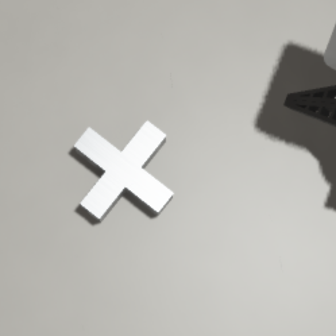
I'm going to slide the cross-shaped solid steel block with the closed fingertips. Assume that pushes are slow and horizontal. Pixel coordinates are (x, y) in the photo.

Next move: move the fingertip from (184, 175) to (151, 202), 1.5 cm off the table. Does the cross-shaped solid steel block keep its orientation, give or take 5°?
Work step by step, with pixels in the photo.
In the photo, it goes mostly left.
The center of mass is at (123, 172).
The push's line passes below the center of mass.
Pushing left, below the center of mass, turns it clockwise.
Answer: No
